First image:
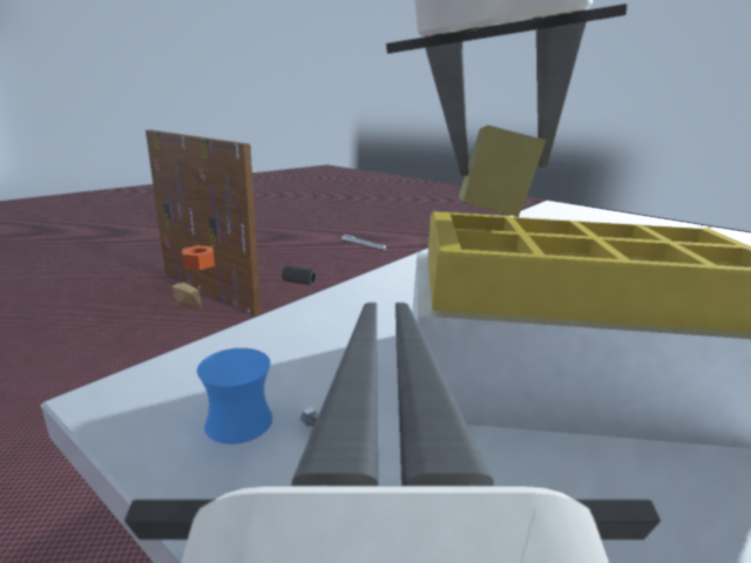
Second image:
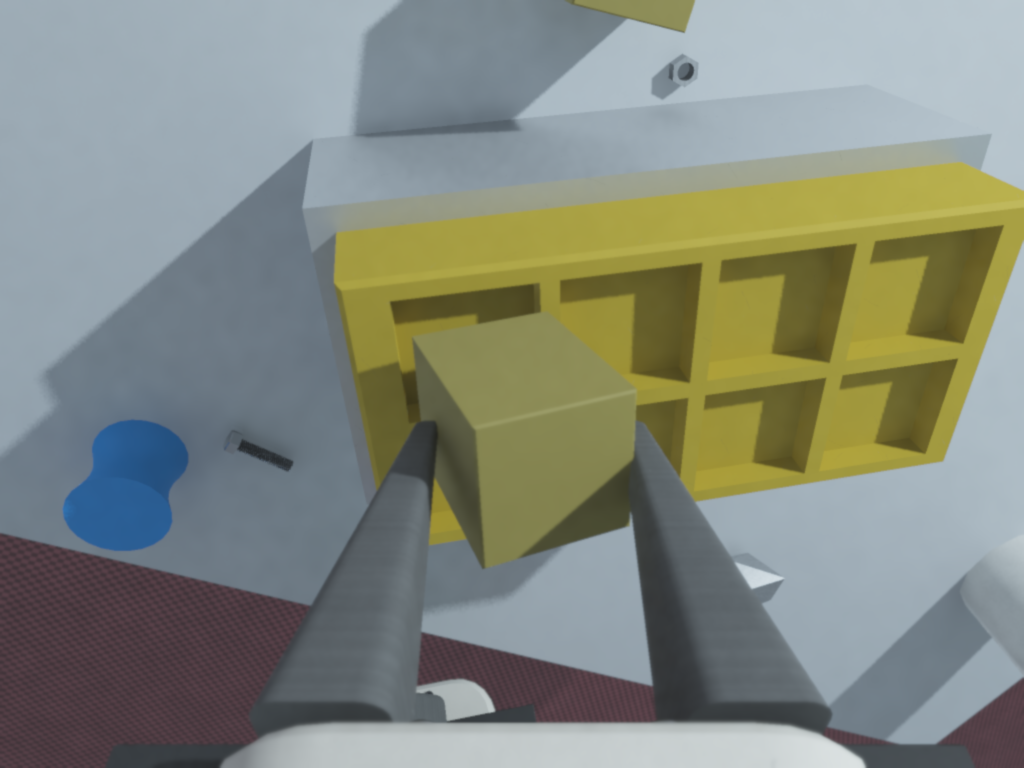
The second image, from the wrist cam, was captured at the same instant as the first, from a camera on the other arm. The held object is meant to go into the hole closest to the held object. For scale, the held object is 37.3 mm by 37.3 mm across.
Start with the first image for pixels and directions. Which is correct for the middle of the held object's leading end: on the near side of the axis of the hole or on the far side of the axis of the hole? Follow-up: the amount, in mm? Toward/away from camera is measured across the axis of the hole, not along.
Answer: 2.3 mm to the near side

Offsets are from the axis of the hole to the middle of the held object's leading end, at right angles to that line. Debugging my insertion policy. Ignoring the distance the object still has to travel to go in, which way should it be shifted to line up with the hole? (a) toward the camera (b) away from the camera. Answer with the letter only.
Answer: b

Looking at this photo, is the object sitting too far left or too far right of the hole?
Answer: It's sitting too far right.

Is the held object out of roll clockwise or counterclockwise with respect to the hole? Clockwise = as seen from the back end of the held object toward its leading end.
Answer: Clockwise

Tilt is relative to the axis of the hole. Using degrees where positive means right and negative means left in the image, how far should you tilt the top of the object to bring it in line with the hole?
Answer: -11°

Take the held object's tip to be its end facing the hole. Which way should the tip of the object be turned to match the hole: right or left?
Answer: Right

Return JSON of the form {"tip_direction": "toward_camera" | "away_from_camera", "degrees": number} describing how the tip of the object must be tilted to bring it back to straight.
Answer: {"tip_direction": "away_from_camera", "degrees": 8}

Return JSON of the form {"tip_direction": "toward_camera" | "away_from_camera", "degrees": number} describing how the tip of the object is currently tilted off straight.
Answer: {"tip_direction": "toward_camera", "degrees": 8}

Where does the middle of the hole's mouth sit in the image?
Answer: [481, 222]

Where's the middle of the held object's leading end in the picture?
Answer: [486, 206]

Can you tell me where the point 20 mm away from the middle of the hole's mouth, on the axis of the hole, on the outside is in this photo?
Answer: [485, 193]

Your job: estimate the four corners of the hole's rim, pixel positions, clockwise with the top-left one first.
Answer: [449, 214], [505, 217], [517, 232], [454, 228]

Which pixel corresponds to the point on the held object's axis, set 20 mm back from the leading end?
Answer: [496, 177]

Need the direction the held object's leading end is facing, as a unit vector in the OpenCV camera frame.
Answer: [-0.25, 0.93, 0.28]

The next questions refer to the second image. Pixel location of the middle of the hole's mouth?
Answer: [471, 356]

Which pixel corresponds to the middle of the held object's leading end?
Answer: [484, 385]

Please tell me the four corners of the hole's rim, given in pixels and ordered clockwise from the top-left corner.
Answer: [389, 301], [540, 282], [543, 404], [409, 423]

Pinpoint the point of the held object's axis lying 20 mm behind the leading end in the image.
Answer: [511, 420]

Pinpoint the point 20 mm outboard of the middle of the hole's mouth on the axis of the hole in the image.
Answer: [481, 395]

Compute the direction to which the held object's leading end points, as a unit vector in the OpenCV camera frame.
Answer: [-0.36, -0.43, 0.83]

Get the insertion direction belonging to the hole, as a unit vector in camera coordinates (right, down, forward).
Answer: [-0.17, -0.55, 0.82]

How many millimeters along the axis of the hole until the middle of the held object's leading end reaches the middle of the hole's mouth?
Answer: 11.7 mm

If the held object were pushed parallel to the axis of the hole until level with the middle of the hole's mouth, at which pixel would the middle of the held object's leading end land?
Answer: [478, 363]

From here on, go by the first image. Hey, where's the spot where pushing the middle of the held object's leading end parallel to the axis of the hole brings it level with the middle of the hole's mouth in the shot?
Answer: [484, 223]
